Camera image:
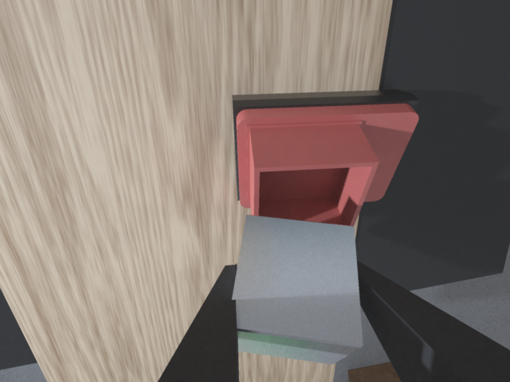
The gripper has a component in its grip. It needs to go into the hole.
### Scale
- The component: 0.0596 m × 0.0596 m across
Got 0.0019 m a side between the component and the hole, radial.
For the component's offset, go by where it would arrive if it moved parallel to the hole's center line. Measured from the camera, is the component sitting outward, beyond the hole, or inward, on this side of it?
Outward
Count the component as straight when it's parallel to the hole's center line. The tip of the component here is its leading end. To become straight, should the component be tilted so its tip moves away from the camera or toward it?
It should be tilted so its tip moves away from the camera.
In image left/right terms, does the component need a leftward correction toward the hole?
No
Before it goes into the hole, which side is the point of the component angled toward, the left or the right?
It's angled toward the right.
